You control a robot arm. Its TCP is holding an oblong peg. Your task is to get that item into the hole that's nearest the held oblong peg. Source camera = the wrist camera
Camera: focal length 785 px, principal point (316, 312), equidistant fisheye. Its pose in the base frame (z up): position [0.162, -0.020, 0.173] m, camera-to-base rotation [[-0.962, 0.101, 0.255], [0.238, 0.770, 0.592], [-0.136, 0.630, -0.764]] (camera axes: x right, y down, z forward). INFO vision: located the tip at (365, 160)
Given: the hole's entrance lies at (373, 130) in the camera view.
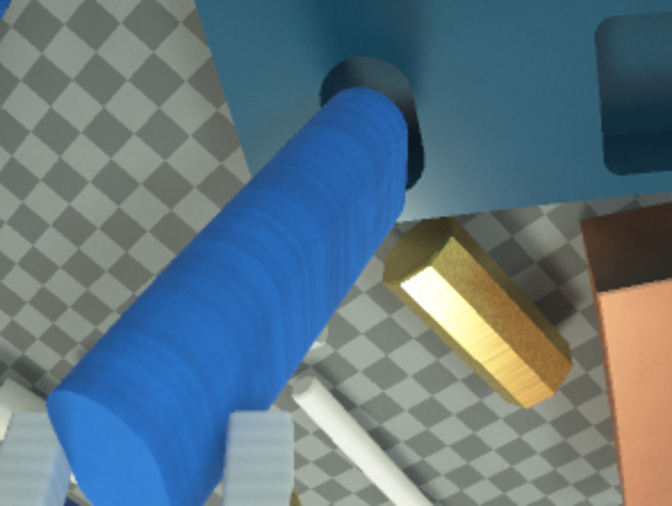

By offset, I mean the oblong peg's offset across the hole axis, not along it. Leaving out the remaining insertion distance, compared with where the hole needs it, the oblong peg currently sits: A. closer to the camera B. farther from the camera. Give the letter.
A

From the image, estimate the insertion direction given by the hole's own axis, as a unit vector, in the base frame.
[0.00, 0.00, -1.00]

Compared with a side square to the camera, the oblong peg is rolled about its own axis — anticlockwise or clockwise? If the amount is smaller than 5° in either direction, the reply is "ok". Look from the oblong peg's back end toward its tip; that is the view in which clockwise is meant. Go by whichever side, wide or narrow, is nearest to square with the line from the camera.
anticlockwise

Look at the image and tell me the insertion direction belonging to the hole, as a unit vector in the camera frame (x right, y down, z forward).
[0.14, -0.63, 0.76]

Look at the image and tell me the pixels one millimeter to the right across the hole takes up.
4.7

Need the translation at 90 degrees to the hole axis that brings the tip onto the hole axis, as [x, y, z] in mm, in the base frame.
[-0.1, 1.4, 0.0]

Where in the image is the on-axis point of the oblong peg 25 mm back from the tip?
(308, 230)

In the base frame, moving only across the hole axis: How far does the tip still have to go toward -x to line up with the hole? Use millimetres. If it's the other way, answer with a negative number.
0

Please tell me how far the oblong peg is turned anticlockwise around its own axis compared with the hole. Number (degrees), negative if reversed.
-13

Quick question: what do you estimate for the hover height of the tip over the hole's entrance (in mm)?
16

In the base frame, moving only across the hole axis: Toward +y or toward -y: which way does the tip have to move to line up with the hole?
+y

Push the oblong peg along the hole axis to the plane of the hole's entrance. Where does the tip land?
(371, 124)

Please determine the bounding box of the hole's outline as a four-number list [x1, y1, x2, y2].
[319, 56, 424, 197]

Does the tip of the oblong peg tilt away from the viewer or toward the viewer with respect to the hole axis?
toward

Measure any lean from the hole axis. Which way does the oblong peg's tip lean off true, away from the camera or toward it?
Toward

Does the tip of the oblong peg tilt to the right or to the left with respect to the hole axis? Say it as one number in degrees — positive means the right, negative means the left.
17

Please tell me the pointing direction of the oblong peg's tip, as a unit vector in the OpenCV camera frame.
[0.43, -0.62, 0.65]
